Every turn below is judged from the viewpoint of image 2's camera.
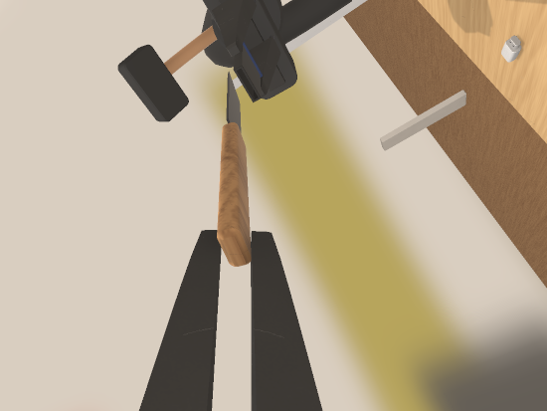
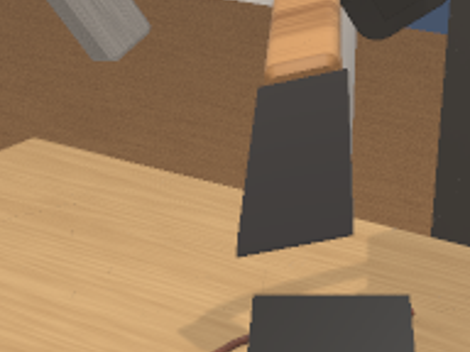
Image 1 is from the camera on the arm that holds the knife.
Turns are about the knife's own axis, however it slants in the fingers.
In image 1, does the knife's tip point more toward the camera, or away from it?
away

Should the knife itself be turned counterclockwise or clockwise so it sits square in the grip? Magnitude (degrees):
counterclockwise, 20 deg

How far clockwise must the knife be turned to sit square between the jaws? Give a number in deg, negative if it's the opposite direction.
-20
